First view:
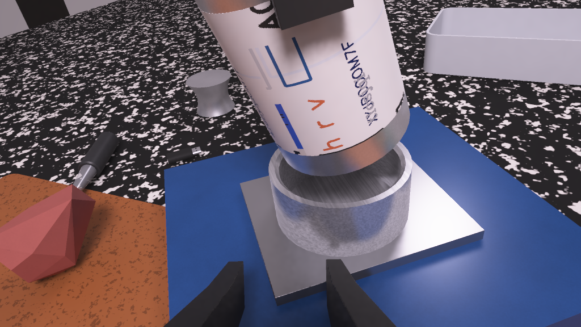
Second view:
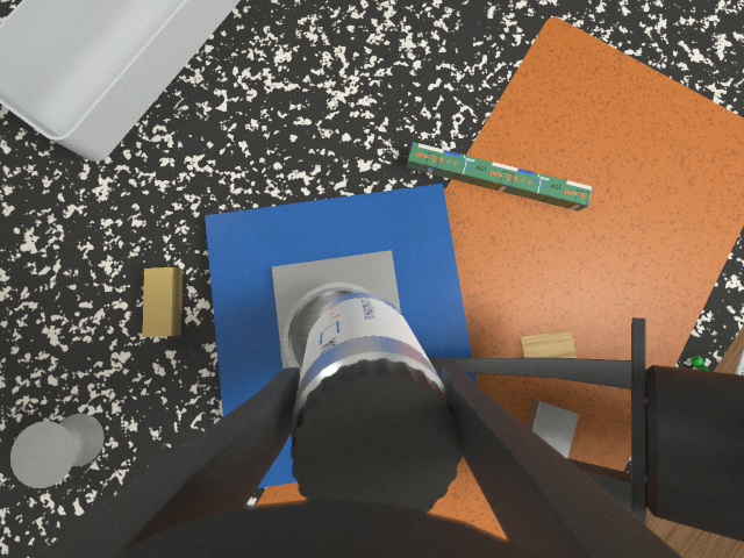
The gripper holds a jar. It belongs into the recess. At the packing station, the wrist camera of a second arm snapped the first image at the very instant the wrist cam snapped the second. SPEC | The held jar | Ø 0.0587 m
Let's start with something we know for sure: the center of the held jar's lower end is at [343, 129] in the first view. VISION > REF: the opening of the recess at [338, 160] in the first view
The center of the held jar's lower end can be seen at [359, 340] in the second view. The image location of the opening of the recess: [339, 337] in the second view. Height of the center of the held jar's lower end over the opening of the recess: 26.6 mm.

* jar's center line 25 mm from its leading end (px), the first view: [325, 84]
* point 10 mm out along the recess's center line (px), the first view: [337, 144]
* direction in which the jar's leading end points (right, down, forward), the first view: [0.37, 0.68, 0.64]
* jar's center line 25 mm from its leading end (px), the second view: [362, 357]
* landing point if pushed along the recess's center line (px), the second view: [360, 338]
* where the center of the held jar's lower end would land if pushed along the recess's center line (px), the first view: [345, 176]
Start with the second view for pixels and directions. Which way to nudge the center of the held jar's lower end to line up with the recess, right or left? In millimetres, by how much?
14 mm left
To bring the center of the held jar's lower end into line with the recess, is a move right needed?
no
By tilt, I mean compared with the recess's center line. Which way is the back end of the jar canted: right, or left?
It's canted right.
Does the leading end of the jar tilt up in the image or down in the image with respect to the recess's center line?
up
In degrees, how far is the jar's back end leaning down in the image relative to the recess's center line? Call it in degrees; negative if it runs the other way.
17
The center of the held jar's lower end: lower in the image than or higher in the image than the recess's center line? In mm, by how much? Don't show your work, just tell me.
0 mm
